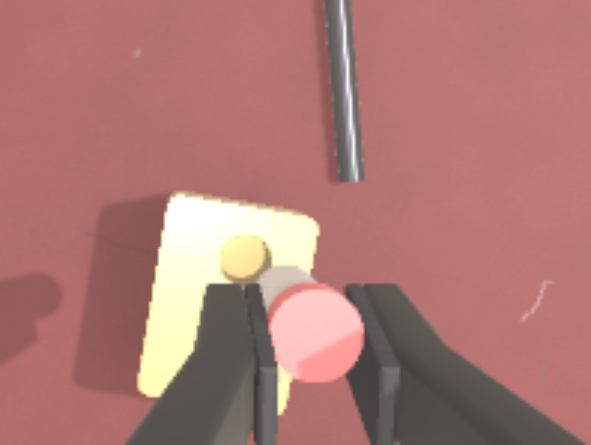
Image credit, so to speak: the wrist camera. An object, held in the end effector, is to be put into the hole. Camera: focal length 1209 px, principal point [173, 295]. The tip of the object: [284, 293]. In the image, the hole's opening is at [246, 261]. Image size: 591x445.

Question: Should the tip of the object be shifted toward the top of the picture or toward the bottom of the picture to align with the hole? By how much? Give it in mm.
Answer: 0 mm
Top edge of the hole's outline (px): [246, 235]
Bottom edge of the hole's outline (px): [245, 287]
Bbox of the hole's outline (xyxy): [220, 235, 271, 287]
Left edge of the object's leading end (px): [257, 293]
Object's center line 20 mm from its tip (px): [298, 311]
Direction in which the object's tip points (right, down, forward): [0.00, -0.12, 0.99]
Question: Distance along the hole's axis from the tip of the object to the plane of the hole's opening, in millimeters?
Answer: Can't tell exactly when looking along the axis: probably 42 to 67 mm. A look from the side would help.
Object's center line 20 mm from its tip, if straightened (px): [298, 311]
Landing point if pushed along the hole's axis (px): [261, 262]
